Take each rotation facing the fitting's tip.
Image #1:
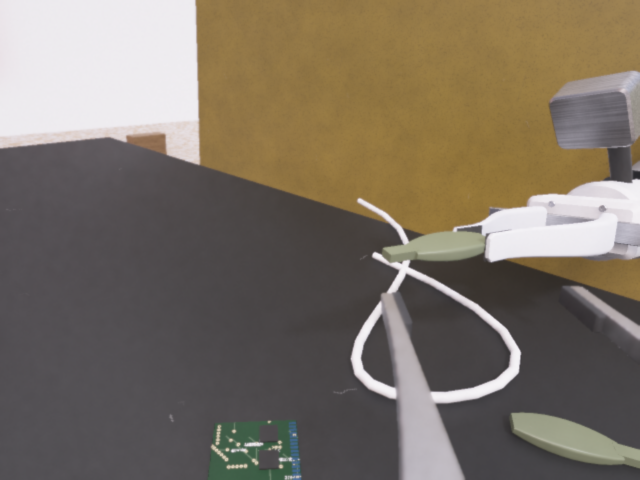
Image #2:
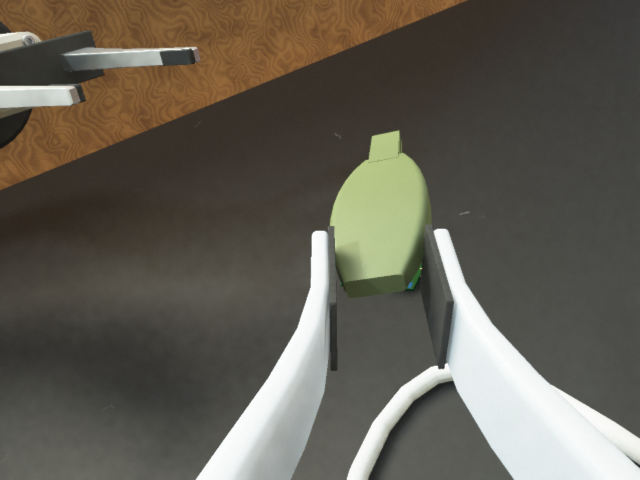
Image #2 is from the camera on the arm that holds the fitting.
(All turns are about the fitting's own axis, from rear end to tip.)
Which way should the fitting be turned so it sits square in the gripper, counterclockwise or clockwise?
counterclockwise
